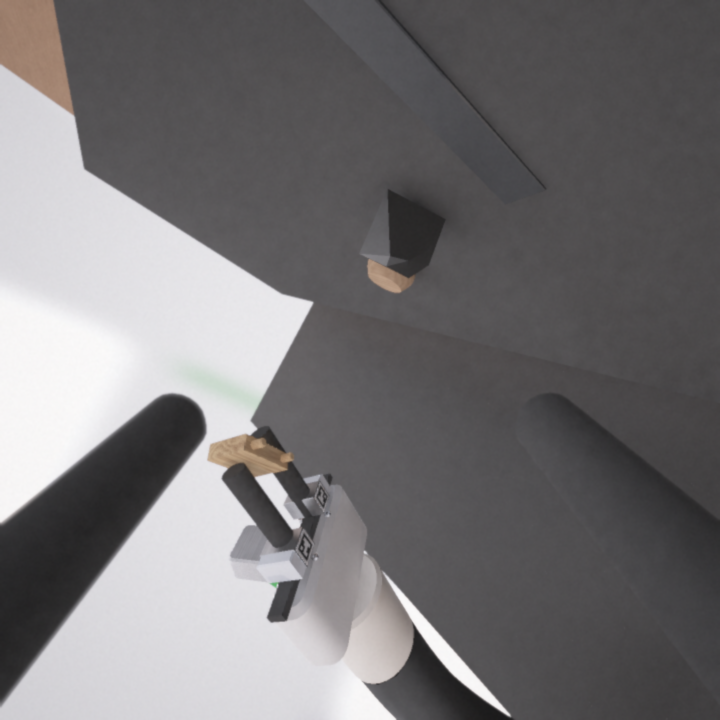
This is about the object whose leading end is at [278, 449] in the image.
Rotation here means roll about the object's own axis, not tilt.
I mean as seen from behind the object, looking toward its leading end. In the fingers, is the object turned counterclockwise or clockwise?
clockwise
